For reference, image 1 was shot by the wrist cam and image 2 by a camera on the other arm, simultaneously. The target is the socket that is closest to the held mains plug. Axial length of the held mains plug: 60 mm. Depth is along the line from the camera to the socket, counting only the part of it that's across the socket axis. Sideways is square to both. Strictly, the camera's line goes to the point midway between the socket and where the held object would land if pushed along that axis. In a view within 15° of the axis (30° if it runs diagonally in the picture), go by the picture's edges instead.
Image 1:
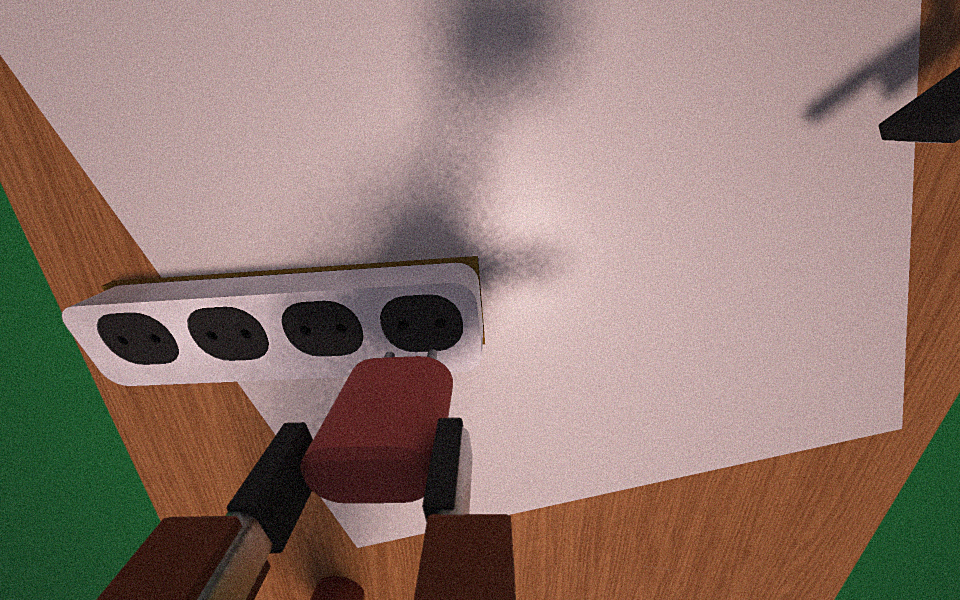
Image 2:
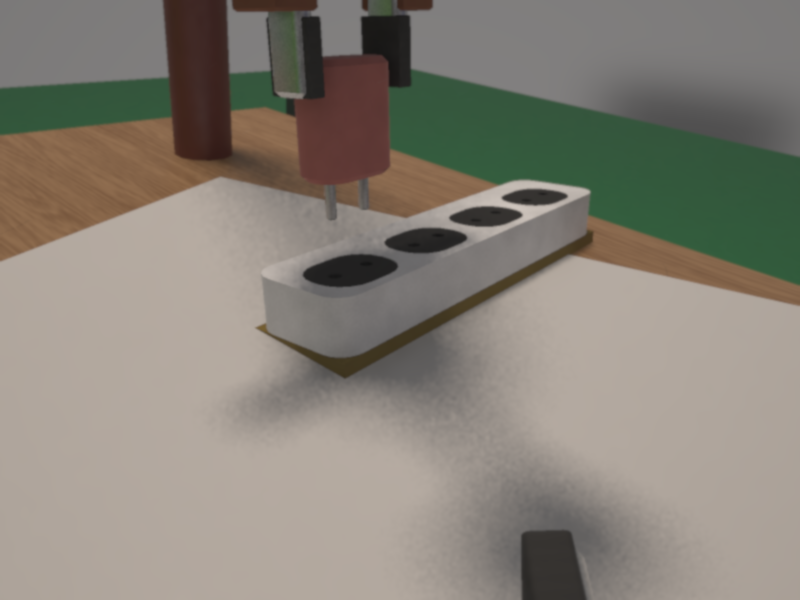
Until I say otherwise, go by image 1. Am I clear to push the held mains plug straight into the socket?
Yes. It's lined up and straight, so guide it straight in.
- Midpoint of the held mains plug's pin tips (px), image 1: (411, 353)
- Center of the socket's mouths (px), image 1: (421, 324)
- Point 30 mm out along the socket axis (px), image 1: (408, 362)
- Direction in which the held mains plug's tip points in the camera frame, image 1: [0.05, -0.47, 0.88]
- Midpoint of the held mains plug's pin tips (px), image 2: (348, 213)
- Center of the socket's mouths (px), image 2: (351, 269)
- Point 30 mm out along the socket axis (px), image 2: (347, 199)
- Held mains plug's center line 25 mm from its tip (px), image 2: (345, 152)
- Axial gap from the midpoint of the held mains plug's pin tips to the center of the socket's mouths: 24.0 mm
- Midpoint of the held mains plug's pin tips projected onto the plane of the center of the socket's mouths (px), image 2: (351, 269)
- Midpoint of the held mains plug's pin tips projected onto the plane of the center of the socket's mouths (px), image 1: (421, 324)
